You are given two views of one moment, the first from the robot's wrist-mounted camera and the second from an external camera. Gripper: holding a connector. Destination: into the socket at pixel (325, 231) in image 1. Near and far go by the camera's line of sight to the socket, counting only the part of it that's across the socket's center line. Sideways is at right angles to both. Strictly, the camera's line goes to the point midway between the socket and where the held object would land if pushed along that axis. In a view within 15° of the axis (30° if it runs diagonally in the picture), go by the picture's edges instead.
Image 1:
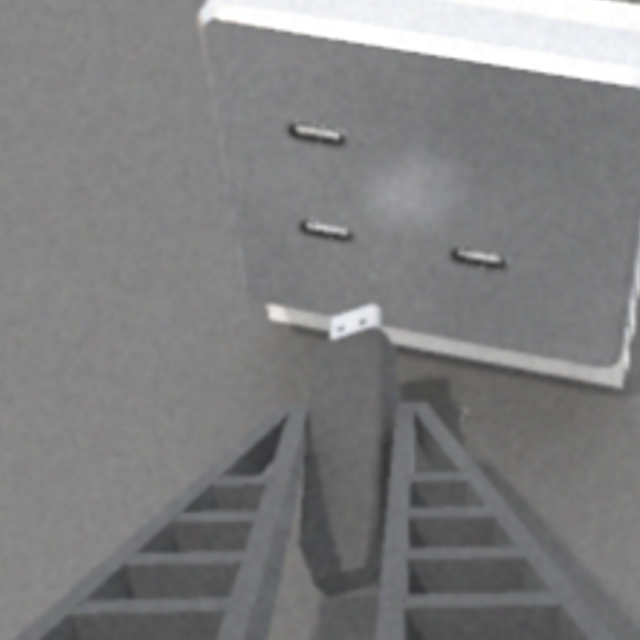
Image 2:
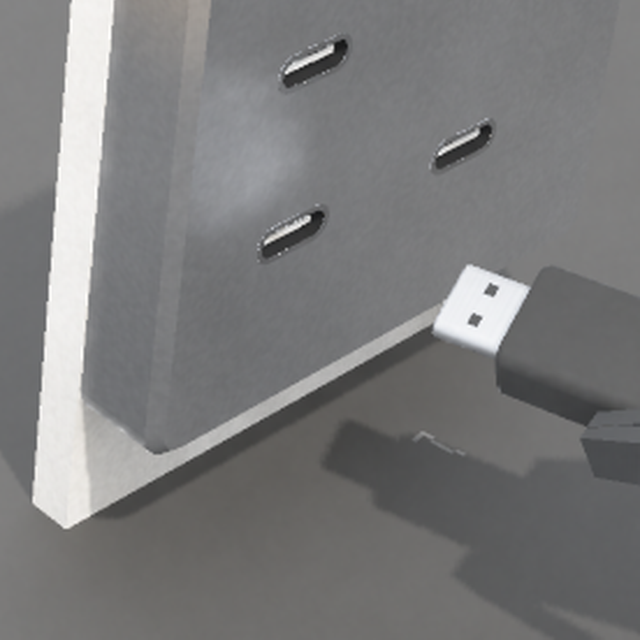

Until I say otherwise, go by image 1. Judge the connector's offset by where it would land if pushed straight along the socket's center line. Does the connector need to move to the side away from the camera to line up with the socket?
No

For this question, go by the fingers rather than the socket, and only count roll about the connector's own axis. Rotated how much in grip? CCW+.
+23°

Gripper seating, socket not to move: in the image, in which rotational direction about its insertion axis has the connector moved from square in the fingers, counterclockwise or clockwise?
Counterclockwise

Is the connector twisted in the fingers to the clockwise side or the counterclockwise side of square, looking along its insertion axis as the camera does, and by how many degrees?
the counterclockwise side, 23 degrees

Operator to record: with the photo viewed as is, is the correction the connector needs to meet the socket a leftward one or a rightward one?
Leftward

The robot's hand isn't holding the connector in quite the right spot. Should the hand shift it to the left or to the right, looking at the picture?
It should shift it to the left.

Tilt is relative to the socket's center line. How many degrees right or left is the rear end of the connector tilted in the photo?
14° right.

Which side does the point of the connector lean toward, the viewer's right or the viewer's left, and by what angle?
The viewer's left, 14°

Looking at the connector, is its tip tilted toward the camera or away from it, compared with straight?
away

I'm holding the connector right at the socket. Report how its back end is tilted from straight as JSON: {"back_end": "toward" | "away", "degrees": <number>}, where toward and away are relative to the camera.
{"back_end": "toward", "degrees": 6}

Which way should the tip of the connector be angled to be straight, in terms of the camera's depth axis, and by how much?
Toward the camera, 6°

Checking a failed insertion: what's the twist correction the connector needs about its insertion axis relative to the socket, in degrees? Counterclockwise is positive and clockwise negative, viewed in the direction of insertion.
-24°

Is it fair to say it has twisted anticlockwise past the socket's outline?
Yes
